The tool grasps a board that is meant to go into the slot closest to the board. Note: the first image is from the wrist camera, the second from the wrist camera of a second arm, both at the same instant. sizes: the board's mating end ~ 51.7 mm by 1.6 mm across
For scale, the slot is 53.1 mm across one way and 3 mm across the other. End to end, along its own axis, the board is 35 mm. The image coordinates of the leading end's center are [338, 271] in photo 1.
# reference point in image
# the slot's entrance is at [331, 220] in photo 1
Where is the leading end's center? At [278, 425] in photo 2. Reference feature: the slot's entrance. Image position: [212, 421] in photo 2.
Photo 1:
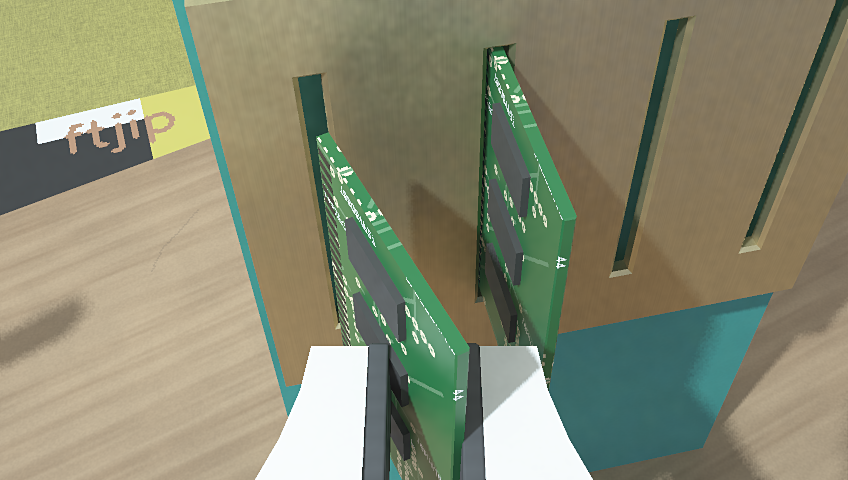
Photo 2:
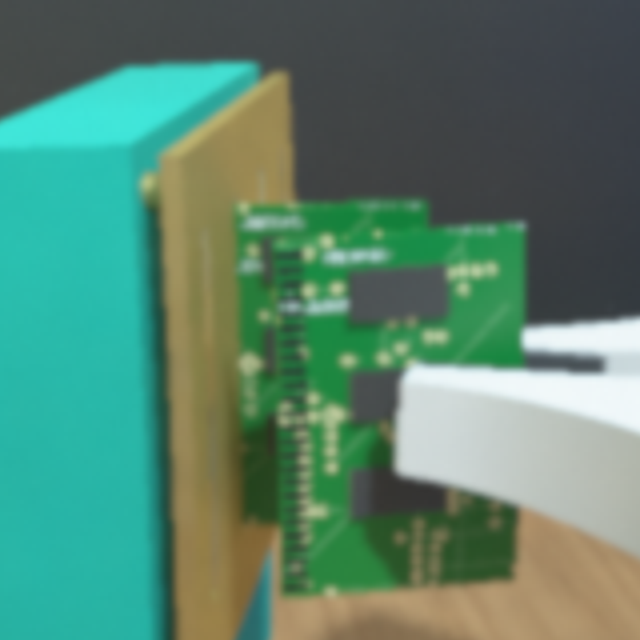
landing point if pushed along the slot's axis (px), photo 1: [328, 222]
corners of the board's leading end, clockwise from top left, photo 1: [316, 139], [328, 135], [355, 368], [345, 372]

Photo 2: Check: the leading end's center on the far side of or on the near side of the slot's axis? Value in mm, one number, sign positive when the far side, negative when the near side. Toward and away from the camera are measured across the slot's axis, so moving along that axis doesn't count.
0
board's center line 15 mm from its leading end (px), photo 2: [385, 418]
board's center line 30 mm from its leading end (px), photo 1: [437, 443]

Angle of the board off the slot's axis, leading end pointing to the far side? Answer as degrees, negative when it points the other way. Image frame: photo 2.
-14

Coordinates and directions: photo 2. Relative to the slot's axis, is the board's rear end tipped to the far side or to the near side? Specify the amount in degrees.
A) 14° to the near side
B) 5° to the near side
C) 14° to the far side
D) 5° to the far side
C
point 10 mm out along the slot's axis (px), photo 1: [341, 273]
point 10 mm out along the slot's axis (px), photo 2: [282, 423]

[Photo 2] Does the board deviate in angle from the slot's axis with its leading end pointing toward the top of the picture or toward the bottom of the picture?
down

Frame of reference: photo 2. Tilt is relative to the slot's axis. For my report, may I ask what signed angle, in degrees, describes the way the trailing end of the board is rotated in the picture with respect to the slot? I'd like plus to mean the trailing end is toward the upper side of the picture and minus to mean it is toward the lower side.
+5°

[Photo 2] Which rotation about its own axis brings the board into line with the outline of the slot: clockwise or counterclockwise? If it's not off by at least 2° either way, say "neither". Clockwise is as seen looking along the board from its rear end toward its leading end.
neither
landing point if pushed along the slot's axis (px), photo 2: [211, 423]

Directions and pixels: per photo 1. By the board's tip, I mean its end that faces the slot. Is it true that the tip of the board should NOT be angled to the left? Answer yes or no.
yes

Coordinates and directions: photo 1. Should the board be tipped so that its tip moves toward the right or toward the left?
Its tip should move toward the right.
